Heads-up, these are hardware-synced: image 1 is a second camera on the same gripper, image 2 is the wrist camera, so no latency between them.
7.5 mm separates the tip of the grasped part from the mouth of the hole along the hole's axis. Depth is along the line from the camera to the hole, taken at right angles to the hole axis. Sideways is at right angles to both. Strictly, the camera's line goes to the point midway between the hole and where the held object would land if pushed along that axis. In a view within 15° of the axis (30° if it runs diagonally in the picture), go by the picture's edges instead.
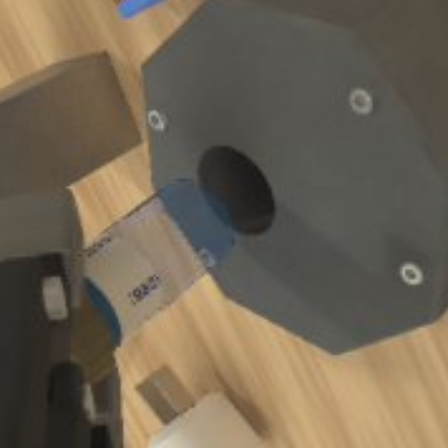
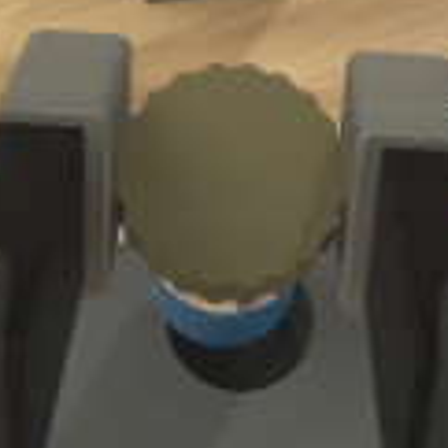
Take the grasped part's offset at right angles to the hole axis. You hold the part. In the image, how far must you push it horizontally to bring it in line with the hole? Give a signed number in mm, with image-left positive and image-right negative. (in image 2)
-2.6 mm
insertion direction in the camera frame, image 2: [-0.10, 0.40, 0.91]
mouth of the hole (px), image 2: (240, 319)
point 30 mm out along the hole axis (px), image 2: (250, 239)
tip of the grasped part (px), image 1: (199, 217)
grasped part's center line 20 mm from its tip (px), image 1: (129, 273)
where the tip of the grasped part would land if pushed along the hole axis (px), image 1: (225, 199)
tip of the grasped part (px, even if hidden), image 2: (223, 278)
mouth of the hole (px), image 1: (235, 191)
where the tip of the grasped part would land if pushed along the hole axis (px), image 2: (221, 296)
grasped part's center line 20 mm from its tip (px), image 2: (226, 237)
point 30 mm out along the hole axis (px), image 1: (119, 270)
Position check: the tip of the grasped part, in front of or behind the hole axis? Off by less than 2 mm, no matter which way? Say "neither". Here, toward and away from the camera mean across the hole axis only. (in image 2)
behind
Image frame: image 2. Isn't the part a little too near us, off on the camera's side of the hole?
No
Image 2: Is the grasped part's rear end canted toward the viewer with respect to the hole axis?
yes
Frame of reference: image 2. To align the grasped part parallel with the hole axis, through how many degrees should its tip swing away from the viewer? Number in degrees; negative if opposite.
-5.3
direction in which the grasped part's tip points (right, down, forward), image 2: [-0.10, 0.32, 0.94]
